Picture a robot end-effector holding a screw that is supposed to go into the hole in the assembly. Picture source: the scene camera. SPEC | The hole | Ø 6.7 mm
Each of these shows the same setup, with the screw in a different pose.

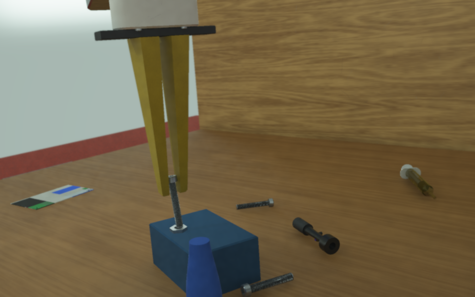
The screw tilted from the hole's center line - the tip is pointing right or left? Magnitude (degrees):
right, 4°
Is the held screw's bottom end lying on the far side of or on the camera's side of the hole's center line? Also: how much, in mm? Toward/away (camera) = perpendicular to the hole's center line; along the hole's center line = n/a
camera's side, 0.6 mm
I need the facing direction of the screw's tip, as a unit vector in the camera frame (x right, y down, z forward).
[0.16, 0.98, 0.11]

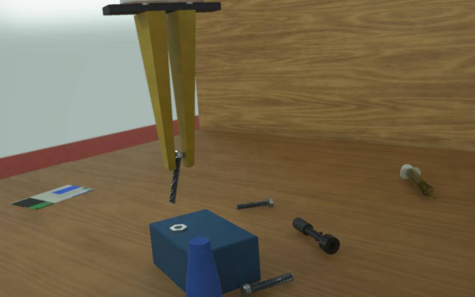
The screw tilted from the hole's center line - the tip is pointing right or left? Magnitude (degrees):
left, 14°
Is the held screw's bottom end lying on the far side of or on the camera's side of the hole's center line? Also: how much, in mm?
far side, 2.4 mm
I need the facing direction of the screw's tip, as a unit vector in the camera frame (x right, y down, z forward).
[-0.13, 0.99, -0.08]

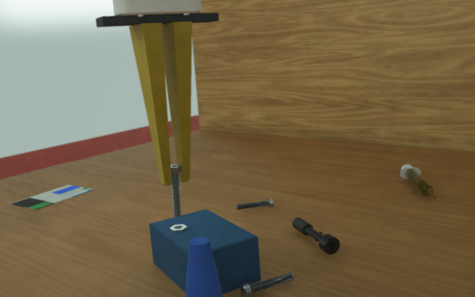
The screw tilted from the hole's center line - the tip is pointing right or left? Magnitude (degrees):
left, 2°
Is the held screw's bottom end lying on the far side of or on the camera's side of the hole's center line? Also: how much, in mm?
camera's side, 0.2 mm
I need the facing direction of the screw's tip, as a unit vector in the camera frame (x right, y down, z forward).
[0.03, 0.97, 0.22]

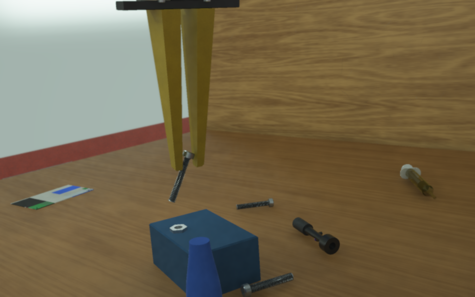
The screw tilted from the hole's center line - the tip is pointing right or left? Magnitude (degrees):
left, 25°
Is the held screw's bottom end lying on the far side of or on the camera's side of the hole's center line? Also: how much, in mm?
camera's side, 1.3 mm
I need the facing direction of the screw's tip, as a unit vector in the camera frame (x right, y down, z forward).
[-0.34, 0.94, -0.03]

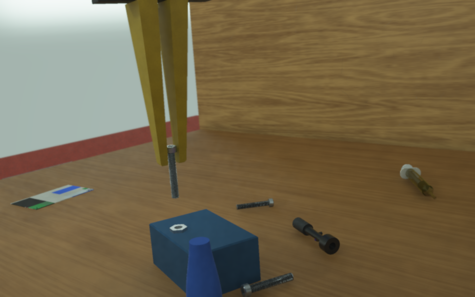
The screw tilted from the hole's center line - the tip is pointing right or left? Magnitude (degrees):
0°
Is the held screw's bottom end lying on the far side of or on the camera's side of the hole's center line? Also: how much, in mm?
0.0 mm
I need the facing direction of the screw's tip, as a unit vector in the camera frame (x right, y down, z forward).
[0.07, 0.98, 0.21]

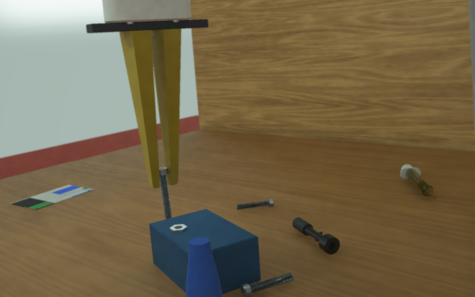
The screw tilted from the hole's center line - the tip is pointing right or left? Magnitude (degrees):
right, 2°
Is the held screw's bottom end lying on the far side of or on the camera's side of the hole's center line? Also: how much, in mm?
far side, 6.4 mm
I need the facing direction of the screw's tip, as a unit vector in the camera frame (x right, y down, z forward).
[0.11, 0.98, 0.14]

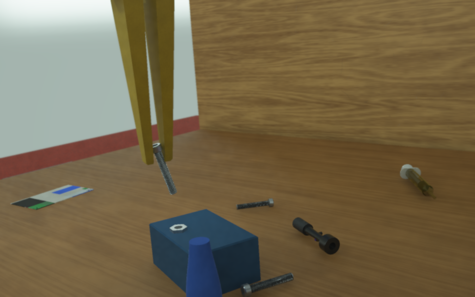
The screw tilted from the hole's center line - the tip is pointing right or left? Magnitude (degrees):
right, 15°
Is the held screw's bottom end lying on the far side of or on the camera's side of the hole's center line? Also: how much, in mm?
camera's side, 1.3 mm
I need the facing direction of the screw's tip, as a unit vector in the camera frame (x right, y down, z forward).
[0.30, 0.90, 0.32]

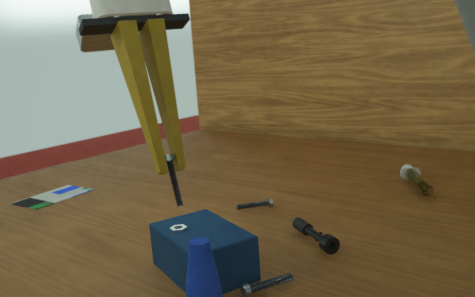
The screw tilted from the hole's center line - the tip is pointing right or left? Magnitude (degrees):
right, 8°
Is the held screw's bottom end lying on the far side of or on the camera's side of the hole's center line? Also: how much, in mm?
camera's side, 4.8 mm
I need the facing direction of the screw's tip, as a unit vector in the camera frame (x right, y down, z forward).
[0.25, 0.96, -0.09]
